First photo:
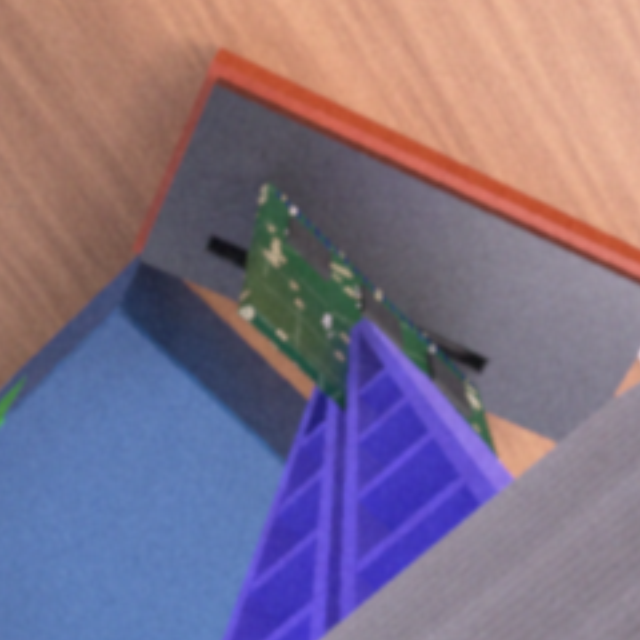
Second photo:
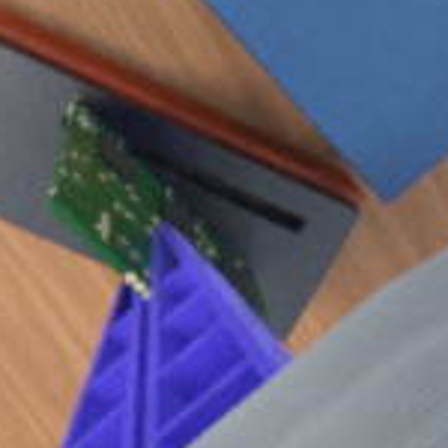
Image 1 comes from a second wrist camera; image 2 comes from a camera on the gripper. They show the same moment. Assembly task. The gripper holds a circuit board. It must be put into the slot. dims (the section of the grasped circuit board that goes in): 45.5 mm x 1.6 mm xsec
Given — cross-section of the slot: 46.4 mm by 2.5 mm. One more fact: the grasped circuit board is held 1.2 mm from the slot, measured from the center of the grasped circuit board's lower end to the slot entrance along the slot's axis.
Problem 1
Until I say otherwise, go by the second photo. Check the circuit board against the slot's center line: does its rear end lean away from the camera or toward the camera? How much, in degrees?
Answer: 0 degrees
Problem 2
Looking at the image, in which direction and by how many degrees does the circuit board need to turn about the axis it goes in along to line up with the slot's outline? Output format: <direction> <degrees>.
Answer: counterclockwise 20
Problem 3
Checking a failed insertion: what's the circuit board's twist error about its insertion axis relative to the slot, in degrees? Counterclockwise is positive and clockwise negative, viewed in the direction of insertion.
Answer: -20°
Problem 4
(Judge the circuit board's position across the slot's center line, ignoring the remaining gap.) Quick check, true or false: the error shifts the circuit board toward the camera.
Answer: False
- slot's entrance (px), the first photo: [349, 306]
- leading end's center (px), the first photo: [373, 291]
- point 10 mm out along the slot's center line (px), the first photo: [350, 329]
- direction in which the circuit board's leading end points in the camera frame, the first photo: [-0.02, -0.39, 0.92]
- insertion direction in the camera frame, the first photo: [-0.02, -0.39, 0.92]
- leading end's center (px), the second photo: [165, 191]
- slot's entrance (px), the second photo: [186, 173]
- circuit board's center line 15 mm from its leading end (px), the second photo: [168, 221]
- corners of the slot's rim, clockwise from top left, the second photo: [67, 112], [304, 221], [298, 232], [61, 124]
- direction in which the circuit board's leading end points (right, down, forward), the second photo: [-0.02, -0.39, 0.92]
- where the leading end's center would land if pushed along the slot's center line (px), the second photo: [165, 189]
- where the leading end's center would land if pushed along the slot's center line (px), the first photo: [373, 288]
